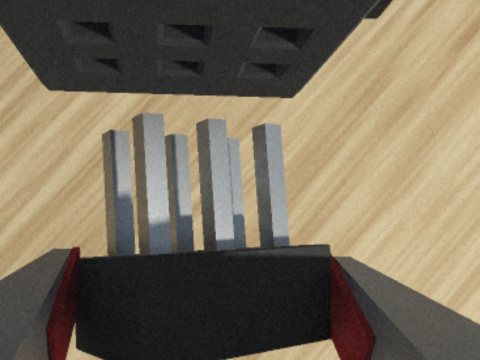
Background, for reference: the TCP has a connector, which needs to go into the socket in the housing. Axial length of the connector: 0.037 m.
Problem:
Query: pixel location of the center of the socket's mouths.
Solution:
(182, 53)

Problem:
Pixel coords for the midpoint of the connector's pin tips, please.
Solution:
(191, 129)

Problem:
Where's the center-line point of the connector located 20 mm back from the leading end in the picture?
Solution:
(198, 242)

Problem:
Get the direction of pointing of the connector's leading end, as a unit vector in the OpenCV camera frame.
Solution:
[-0.06, -0.99, 0.09]

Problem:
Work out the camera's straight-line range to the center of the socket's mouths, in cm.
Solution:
7.4 cm

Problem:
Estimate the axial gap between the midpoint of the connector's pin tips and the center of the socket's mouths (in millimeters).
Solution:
5.1 mm

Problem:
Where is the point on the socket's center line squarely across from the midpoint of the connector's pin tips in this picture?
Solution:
(181, 90)

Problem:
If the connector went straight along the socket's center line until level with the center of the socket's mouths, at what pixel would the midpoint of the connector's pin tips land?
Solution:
(192, 101)

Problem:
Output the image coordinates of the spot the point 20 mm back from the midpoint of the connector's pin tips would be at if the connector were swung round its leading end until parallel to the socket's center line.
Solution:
(188, 242)

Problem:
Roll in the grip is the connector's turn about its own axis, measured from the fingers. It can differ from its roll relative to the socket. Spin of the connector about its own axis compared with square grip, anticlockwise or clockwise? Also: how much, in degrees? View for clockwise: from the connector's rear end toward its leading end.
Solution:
clockwise, 29°

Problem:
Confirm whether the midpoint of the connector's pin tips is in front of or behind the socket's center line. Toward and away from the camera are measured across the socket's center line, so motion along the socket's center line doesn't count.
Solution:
behind

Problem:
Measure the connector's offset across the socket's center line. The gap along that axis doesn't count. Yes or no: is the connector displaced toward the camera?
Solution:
No

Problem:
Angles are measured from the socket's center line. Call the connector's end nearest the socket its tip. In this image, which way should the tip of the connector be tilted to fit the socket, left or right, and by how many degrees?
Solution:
Right, 5 degrees

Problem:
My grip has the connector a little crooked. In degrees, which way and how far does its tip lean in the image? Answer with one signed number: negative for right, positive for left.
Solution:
5°

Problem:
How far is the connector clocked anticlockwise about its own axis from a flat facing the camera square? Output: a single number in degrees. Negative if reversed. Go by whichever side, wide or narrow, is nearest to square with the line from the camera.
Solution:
-34

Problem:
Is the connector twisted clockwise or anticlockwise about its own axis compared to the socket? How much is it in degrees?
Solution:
clockwise, 29°

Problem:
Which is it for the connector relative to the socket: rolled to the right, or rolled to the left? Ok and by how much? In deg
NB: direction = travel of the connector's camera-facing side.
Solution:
right, 29°

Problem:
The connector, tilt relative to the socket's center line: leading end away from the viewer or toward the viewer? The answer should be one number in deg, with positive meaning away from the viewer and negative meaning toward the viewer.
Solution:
0

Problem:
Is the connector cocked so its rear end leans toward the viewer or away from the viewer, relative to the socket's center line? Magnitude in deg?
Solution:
0°

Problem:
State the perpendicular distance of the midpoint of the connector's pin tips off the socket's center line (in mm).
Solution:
22.7 mm
